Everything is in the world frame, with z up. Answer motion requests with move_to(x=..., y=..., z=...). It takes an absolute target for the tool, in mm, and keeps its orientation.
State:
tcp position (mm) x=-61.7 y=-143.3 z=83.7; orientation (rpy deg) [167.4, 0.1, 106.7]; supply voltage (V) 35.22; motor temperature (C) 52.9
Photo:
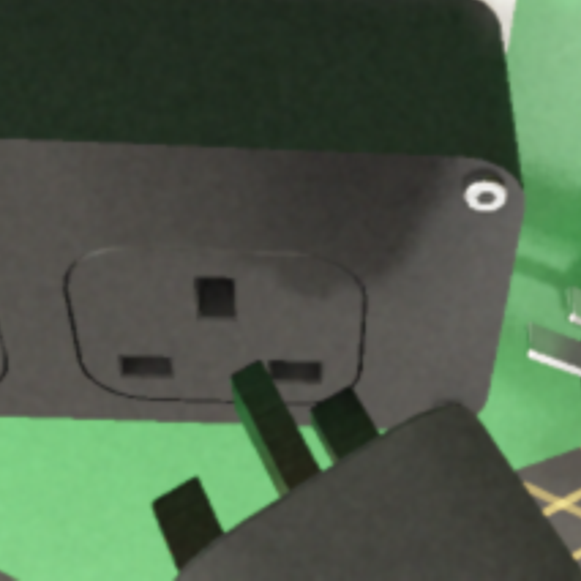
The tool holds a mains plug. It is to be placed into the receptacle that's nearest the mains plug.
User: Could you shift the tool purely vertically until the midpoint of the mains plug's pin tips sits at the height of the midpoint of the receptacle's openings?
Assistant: move_to(x=-61.7, y=-143.3, z=66.0)
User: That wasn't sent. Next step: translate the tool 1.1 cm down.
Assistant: move_to(x=-61.7, y=-143.3, z=72.7)
